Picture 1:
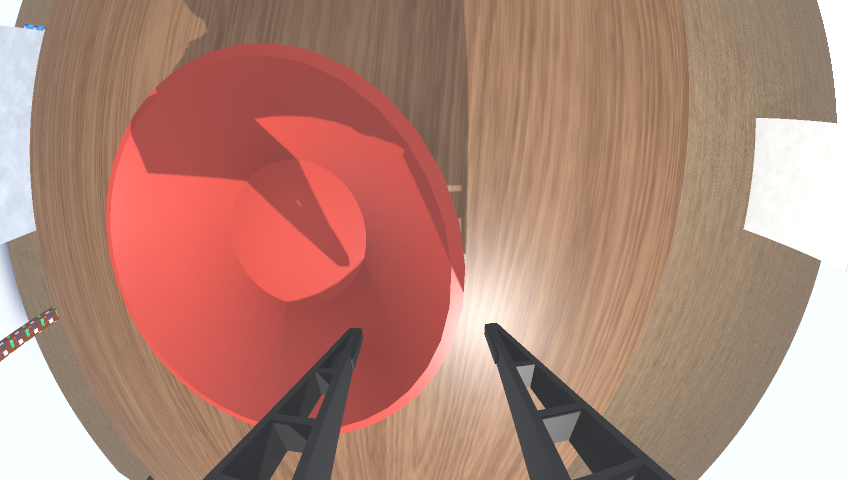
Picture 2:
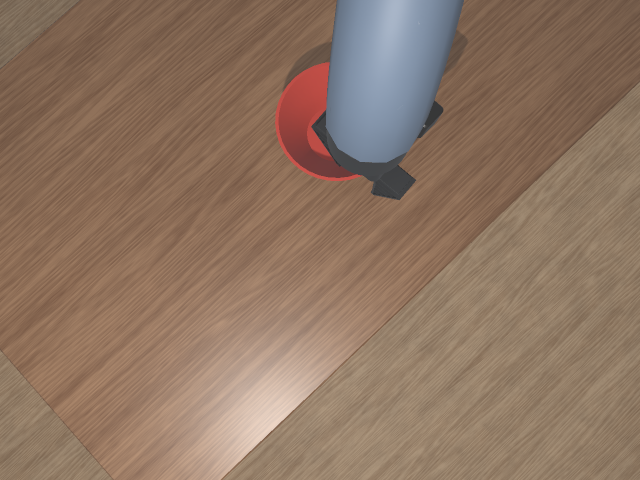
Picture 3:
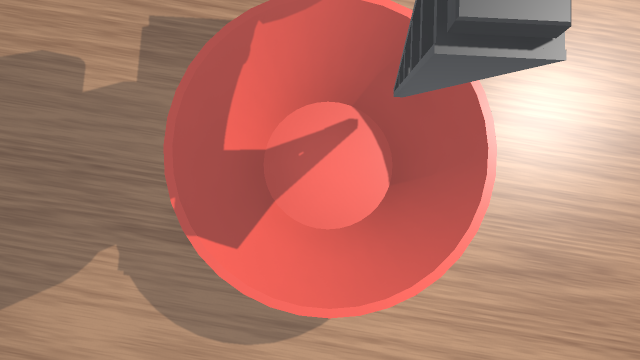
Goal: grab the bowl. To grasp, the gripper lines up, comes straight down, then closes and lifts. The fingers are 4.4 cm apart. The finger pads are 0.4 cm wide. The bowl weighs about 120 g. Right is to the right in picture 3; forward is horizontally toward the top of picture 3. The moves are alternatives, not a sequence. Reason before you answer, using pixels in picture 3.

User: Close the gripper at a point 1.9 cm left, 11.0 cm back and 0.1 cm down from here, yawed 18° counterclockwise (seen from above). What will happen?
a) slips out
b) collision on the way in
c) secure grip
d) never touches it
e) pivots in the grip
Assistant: Open fingertips: (347, 236) and (375, 336)
Their height above the table: 3.1 cm
Way in: clear.
The fingers overlap it by 2.2 cm from their tips.
Width at the pads: 1.6 cm
Once gripped, the pads press on it about 20° from head-on.
Weight: about 120 g
Center of mass: (328, 158), 5.7 cm horizontally from the middle of where it's gripped
That's more twist than the pads can resist.
Answer: e

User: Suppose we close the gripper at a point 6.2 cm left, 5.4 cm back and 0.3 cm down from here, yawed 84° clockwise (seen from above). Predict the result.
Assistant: Open fingertips: (216, 160) and (313, 156)
Their height above the table: 2.9 cm
Way in: a finger hits the bowl at (198, 151).
Answer: A finger hits the bowl on the way in.
